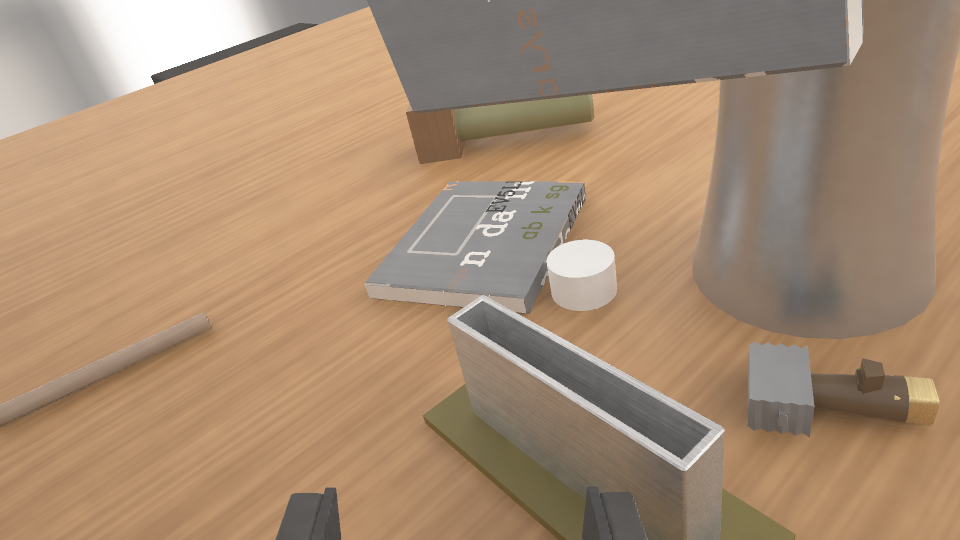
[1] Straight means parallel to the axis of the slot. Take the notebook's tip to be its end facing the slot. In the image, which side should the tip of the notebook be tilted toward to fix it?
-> Left

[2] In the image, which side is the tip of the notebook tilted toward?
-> Right

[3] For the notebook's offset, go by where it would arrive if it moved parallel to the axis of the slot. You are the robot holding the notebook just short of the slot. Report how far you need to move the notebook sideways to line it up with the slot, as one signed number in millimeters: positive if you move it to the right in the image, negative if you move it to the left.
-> -11.4 mm

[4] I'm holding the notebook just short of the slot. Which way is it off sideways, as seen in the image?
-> Right.

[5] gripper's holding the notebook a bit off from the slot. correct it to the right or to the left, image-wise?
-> to the left

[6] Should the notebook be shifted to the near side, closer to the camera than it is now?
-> No

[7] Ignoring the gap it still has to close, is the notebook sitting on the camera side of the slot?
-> Yes
